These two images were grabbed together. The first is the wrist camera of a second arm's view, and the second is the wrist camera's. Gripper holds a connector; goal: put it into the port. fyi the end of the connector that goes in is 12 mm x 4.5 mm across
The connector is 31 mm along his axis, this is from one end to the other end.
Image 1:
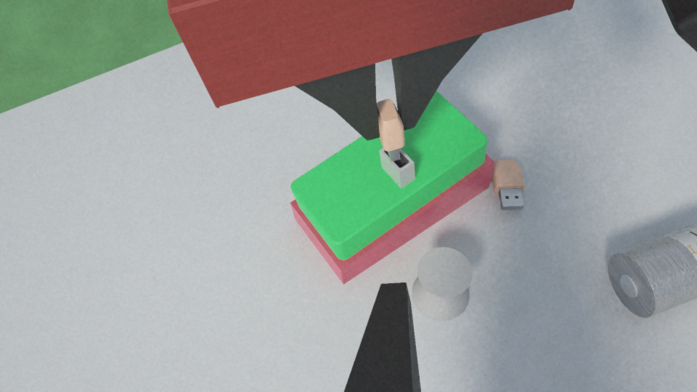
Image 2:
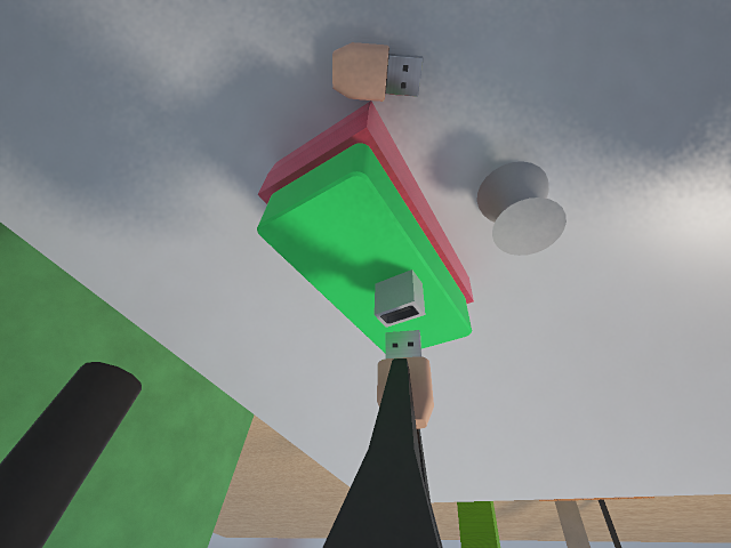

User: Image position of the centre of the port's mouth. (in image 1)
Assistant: (396, 156)
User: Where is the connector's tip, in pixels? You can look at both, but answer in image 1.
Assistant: (392, 150)
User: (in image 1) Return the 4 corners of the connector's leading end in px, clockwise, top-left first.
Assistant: (384, 142), (393, 139), (400, 159), (391, 162)
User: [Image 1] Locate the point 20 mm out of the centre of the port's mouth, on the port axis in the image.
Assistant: (393, 132)
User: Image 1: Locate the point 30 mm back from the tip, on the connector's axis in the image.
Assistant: (387, 111)
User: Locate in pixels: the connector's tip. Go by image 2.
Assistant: (403, 334)
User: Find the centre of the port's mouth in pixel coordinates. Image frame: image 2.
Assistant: (399, 314)
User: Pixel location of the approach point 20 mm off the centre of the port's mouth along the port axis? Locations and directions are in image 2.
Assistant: (400, 364)
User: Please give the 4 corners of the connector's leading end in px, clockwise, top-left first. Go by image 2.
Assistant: (385, 332), (419, 329), (420, 336), (387, 339)
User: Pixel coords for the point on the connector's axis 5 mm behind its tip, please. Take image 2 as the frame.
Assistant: (403, 346)
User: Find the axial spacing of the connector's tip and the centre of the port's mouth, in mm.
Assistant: 7 mm
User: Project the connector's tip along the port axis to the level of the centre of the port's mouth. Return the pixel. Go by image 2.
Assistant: (402, 317)
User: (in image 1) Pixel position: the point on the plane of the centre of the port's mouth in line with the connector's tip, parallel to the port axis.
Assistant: (393, 159)
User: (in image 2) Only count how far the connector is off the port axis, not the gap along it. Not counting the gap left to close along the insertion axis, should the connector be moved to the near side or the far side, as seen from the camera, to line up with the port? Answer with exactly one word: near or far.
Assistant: near
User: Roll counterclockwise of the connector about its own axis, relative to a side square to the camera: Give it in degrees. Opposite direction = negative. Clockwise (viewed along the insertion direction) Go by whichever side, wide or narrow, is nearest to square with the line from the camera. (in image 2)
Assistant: 6.4
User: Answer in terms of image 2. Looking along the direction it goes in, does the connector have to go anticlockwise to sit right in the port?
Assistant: Yes
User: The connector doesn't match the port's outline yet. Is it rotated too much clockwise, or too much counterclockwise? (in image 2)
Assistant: It's rotated too much clockwise.
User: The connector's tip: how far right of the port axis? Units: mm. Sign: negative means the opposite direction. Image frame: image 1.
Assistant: -2
